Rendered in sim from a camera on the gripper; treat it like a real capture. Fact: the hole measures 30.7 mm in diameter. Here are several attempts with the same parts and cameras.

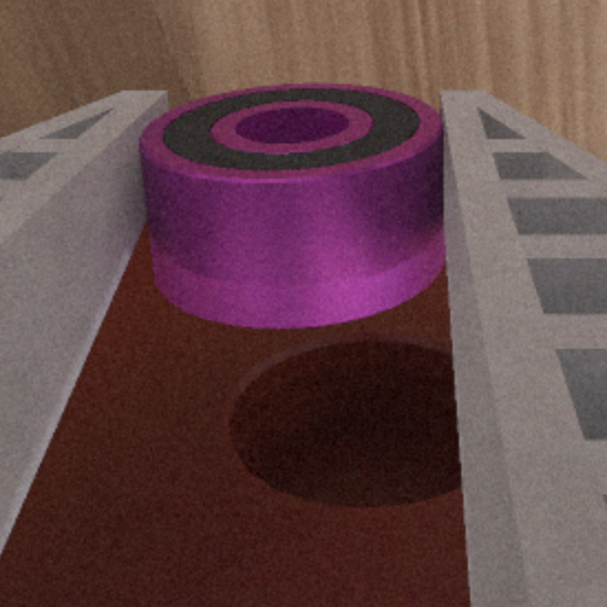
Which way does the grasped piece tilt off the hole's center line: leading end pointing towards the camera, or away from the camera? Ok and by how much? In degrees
towards, 1°
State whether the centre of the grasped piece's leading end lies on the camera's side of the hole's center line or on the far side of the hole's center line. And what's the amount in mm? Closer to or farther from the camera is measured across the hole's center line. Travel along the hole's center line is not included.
far side, 0.7 mm
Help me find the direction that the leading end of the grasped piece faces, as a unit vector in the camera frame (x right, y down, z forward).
[0.03, 0.94, 0.34]

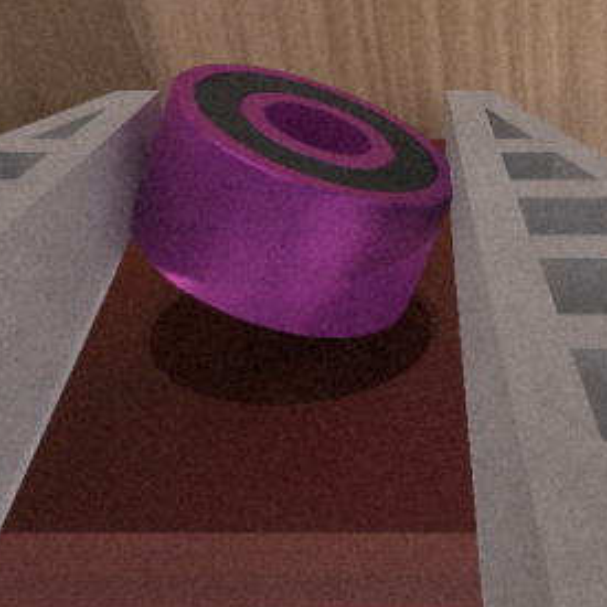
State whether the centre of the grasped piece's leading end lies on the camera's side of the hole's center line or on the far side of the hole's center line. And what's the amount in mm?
camera's side, 2.7 mm
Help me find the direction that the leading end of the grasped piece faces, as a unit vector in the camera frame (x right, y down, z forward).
[-0.35, 0.88, 0.32]

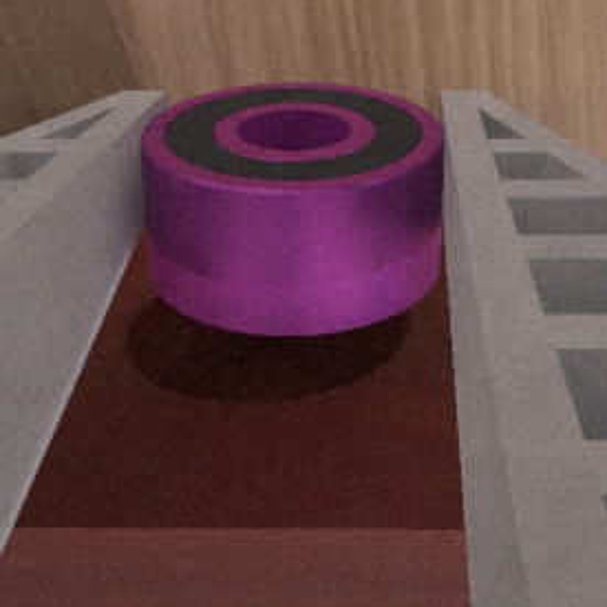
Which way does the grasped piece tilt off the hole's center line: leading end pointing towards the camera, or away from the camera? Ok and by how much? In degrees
away, 2°
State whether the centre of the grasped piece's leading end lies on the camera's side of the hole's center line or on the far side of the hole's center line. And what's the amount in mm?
camera's side, 4.8 mm
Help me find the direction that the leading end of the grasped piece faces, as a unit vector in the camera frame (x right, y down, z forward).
[-0.02, 0.93, 0.37]

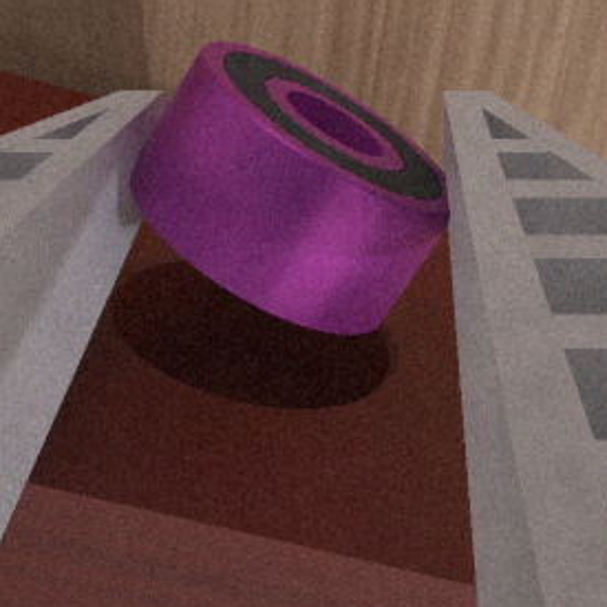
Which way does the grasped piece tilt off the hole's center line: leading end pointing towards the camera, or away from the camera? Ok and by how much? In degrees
towards, 2°
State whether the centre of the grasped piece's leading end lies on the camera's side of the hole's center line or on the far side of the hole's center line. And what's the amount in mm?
camera's side, 3.4 mm
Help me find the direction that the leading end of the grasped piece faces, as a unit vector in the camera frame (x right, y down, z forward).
[-0.54, 0.81, 0.23]

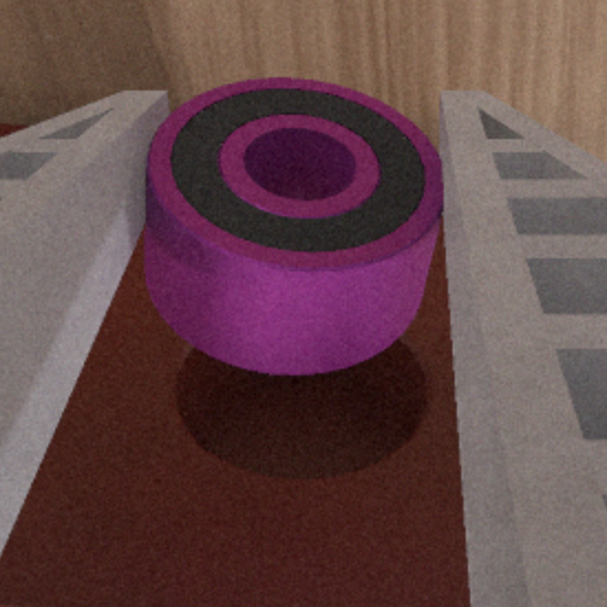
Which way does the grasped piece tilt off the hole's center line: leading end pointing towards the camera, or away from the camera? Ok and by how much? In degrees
away, 9°
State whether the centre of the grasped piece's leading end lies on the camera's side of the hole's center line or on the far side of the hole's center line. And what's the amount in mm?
camera's side, 5.3 mm
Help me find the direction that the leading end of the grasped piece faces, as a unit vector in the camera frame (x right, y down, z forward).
[-0.16, 0.78, 0.61]

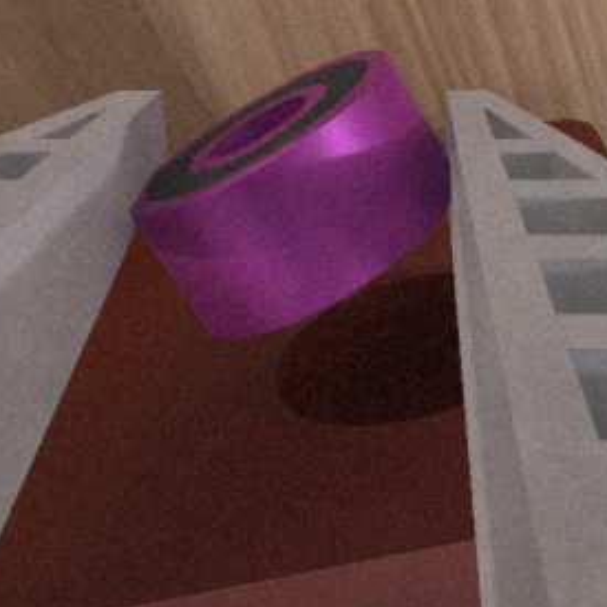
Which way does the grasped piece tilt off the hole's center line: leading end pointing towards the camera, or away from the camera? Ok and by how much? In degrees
towards, 3°
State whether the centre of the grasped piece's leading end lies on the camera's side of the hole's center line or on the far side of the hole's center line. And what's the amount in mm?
camera's side, 0.8 mm
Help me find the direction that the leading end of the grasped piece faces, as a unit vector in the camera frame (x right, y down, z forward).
[0.49, 0.83, 0.27]
